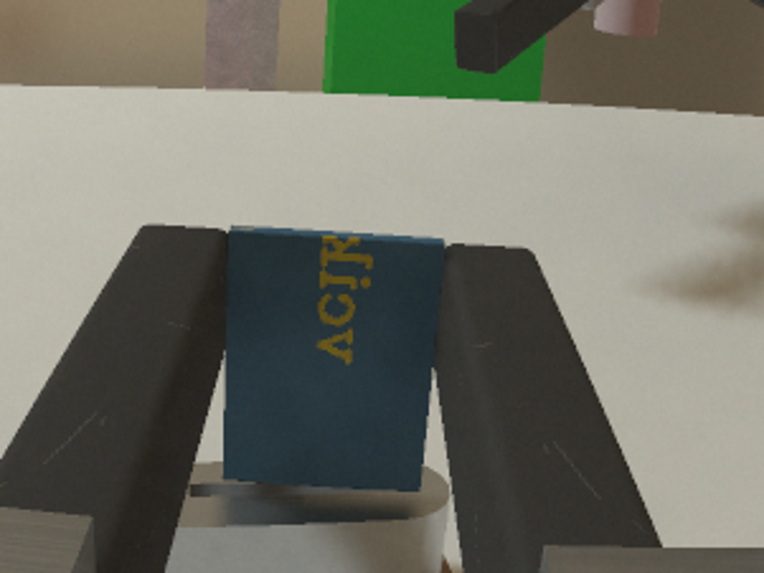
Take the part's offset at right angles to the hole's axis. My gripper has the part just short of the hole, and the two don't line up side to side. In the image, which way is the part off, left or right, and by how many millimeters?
Right, 3.7 mm
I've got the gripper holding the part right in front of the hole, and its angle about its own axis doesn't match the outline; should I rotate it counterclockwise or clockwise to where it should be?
Rotate it 11° counterclockwise.
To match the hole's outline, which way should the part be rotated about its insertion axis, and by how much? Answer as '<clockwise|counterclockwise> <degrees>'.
counterclockwise 11
